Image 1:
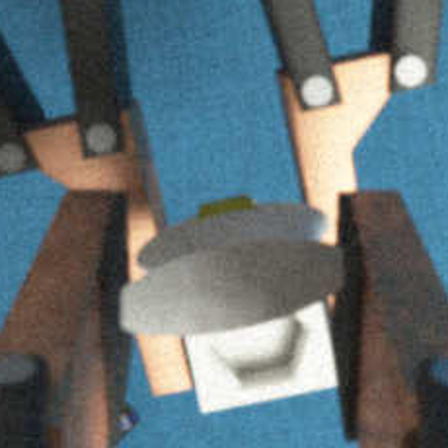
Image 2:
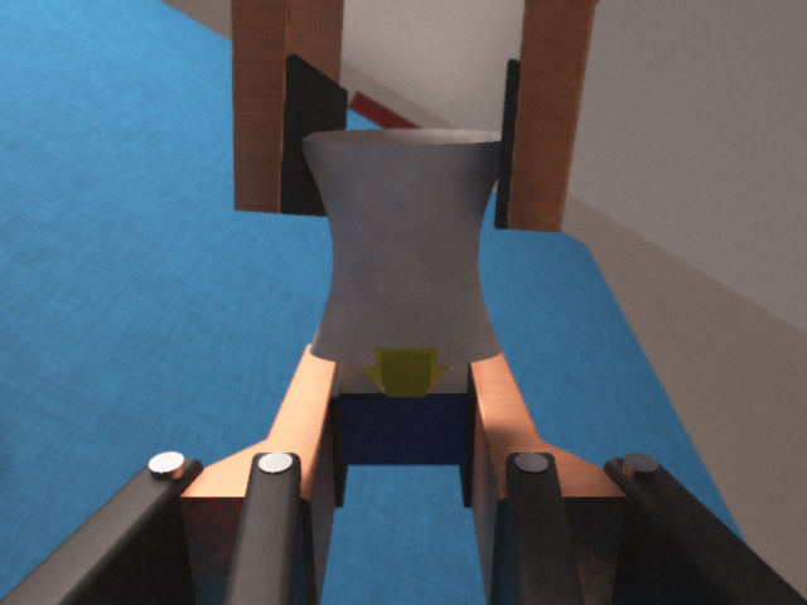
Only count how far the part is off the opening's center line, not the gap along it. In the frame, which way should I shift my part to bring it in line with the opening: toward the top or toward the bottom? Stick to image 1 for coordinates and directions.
bottom
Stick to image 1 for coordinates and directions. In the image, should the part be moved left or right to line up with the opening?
Right
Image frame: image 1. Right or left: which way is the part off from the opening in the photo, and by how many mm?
Left, 4 mm
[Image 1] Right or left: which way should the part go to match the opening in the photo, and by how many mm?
Right, 4 mm
